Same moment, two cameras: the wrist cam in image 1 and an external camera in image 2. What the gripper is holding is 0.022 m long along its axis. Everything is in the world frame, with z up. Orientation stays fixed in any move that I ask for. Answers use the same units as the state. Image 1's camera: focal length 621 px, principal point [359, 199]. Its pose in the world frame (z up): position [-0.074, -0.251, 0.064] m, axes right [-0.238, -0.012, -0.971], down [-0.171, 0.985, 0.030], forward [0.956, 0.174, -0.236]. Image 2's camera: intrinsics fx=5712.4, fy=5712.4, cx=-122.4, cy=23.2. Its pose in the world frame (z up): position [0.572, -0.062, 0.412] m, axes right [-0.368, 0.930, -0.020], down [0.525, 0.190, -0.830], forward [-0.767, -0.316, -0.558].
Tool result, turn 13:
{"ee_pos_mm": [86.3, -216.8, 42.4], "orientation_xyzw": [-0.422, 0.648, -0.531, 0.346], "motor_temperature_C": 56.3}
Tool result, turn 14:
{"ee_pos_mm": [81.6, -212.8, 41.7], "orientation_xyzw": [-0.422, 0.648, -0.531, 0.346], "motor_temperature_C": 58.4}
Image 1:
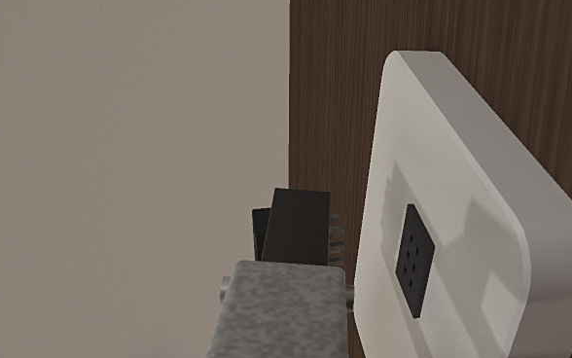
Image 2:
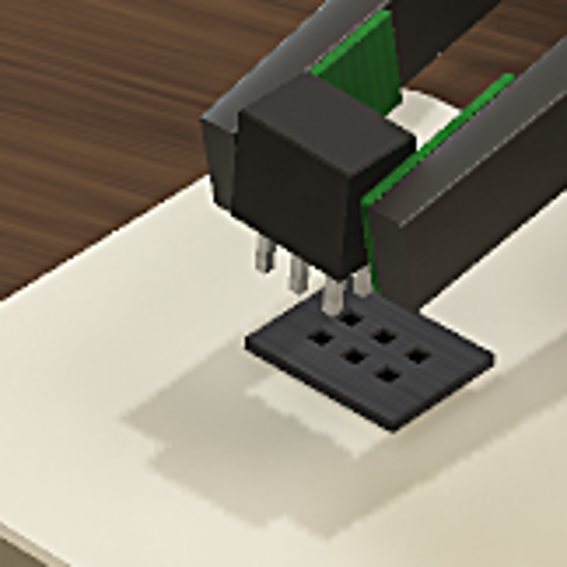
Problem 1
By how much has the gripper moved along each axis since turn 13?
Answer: [-4.7, 4.0, -0.7]
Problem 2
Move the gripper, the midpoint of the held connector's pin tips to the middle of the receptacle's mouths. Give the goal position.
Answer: [71.5, -209.0, 26.3]
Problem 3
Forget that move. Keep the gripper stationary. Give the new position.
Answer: [81.6, -212.8, 41.7]
